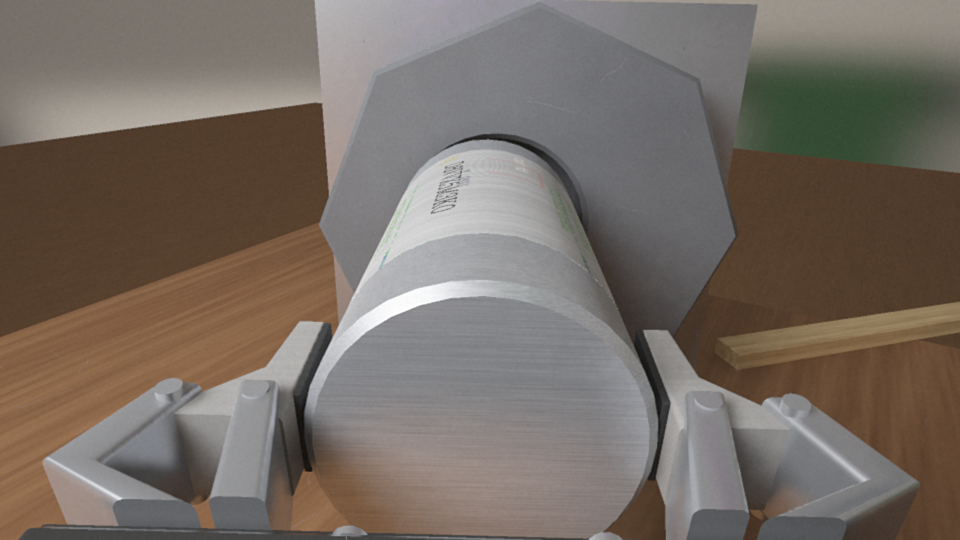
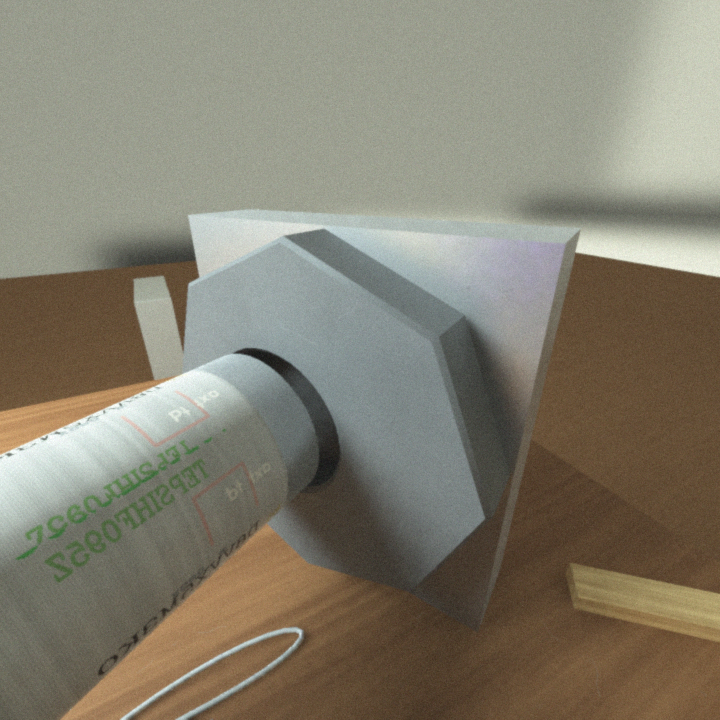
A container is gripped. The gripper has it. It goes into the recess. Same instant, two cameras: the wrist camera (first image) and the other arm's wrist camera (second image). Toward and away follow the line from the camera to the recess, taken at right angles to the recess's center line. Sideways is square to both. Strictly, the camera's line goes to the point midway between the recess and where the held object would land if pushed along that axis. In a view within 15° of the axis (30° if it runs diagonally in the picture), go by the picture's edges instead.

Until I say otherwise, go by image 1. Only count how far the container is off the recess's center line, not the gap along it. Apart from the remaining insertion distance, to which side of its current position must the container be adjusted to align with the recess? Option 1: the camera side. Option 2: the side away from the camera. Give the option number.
2

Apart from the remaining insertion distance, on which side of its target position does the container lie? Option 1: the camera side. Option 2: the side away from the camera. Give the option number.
1

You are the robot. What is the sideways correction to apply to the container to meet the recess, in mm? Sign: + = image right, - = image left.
+3.5 mm
